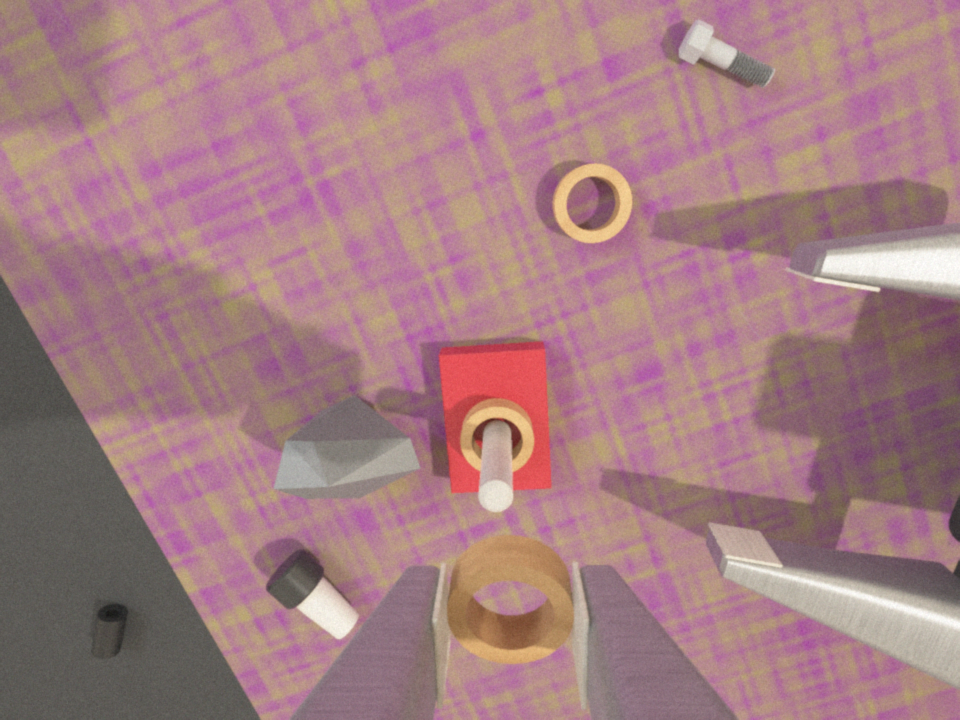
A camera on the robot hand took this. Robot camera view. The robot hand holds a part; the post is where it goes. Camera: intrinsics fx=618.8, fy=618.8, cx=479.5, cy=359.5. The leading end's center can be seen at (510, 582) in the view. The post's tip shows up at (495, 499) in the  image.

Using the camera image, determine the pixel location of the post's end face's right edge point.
(506, 499)

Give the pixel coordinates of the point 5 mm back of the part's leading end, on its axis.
(510, 602)

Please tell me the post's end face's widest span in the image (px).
22

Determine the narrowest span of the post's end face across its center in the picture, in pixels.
20

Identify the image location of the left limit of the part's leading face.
(451, 581)

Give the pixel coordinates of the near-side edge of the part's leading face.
(510, 533)

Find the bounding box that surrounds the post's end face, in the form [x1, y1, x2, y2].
[484, 489, 506, 509]

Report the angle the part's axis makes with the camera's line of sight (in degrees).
42

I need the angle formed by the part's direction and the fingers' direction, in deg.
7

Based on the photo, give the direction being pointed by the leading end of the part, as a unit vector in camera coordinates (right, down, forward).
[0.05, -0.37, 0.93]

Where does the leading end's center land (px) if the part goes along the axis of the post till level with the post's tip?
(508, 491)

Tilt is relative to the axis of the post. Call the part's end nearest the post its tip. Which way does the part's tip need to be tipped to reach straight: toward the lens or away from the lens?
Away from the lens, by 7°.

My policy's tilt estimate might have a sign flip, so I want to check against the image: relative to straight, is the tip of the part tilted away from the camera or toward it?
The tip is tilted toward the camera.

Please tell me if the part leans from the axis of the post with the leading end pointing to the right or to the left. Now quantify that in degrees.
1° right

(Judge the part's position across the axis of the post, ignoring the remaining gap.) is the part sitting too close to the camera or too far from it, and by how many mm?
too close to the camera, 2 mm

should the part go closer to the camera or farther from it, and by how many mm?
farther from the camera, 2 mm

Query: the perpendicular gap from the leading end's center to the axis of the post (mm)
4
